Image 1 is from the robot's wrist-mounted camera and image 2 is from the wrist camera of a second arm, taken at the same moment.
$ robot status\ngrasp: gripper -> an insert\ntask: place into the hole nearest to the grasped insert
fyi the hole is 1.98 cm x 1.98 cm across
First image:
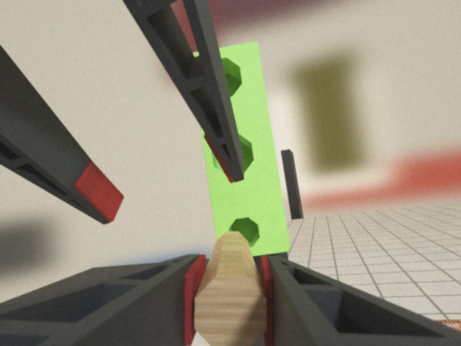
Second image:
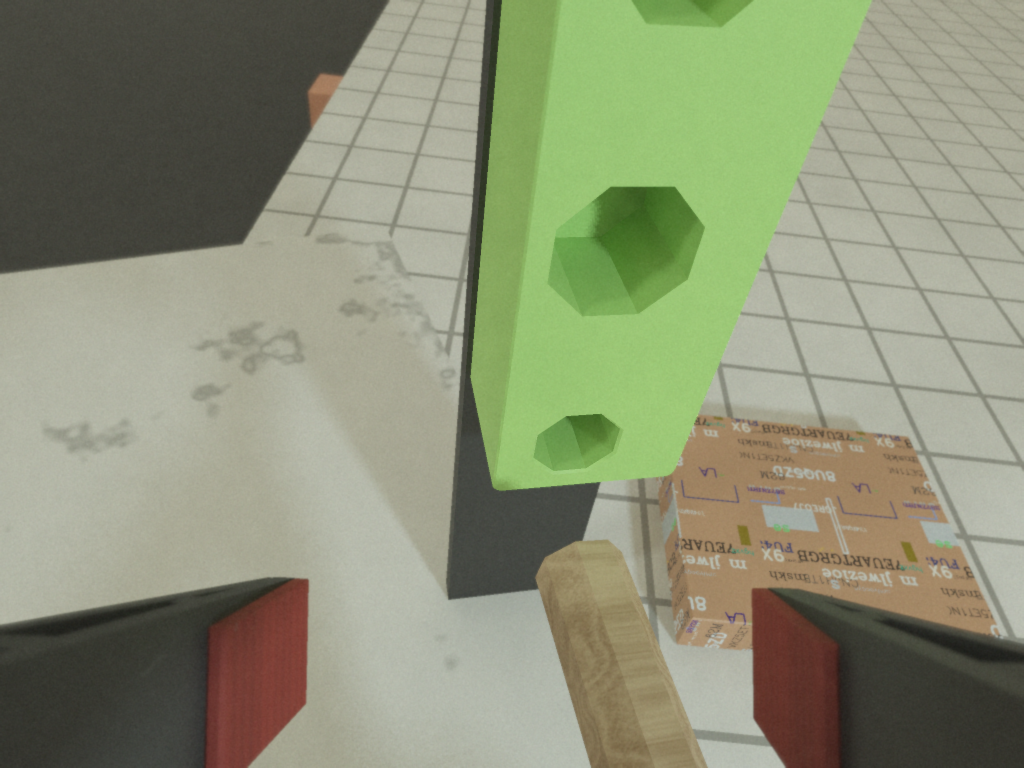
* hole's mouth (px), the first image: (244, 233)
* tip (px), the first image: (232, 246)
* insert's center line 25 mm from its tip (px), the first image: (231, 256)
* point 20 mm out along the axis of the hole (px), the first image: (243, 238)
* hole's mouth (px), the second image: (577, 445)
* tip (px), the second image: (578, 564)
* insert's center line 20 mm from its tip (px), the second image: (610, 657)
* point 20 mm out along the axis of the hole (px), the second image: (599, 516)
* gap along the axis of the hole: 29.6 mm
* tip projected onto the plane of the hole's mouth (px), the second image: (547, 454)
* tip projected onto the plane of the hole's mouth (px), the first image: (234, 238)
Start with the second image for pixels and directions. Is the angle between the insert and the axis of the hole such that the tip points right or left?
left
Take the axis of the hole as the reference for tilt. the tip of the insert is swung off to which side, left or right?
left
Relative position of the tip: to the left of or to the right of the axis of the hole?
left
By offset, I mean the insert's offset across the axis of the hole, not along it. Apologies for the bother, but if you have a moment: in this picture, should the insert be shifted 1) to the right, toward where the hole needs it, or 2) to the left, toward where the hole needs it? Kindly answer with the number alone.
1
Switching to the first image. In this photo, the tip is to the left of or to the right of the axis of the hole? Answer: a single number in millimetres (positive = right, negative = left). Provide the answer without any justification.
-6.4
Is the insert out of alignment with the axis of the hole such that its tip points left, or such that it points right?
left
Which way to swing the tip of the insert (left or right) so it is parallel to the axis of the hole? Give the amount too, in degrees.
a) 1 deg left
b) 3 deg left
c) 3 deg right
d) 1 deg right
c
